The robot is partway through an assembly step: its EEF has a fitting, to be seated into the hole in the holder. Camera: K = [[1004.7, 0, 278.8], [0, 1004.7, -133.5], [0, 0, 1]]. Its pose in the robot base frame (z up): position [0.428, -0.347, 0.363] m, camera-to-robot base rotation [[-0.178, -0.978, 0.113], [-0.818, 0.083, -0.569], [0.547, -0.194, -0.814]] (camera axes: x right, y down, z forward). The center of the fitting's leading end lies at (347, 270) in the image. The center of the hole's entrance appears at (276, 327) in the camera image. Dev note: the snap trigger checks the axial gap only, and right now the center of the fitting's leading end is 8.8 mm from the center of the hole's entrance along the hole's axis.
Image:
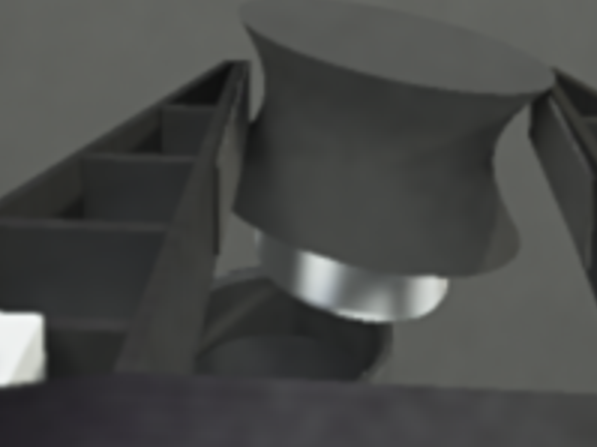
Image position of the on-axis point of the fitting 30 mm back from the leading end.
(385, 81)
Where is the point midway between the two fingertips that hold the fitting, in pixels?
(388, 98)
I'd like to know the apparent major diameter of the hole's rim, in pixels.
206 px
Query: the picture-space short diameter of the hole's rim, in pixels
124 px
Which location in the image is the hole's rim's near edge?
(271, 396)
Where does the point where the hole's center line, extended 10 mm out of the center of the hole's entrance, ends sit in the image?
(276, 267)
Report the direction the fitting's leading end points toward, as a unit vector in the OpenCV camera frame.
[-0.19, 0.98, 0.07]
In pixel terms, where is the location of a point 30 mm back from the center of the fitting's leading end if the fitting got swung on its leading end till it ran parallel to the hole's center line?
(350, 83)
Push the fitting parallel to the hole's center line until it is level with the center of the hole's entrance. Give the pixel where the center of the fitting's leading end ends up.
(347, 323)
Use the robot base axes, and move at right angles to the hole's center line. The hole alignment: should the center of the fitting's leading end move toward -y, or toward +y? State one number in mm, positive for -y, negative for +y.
-10
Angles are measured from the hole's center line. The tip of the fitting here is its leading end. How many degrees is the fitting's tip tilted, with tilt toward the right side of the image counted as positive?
-10°
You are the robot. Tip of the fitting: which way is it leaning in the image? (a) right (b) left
b
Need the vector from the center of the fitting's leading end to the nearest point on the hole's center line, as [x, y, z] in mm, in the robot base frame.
[1.7, 9.7, -5.0]
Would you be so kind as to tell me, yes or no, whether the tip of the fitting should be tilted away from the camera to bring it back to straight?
Yes
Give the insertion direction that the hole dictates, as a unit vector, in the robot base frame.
[-0.95, 0.00, -0.31]
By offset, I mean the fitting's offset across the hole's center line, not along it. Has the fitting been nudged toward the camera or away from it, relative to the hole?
Away from it
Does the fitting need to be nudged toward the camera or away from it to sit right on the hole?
Toward it
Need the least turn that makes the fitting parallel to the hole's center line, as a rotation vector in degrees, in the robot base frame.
[-4, 2, 11]
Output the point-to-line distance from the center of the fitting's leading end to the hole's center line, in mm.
11 mm
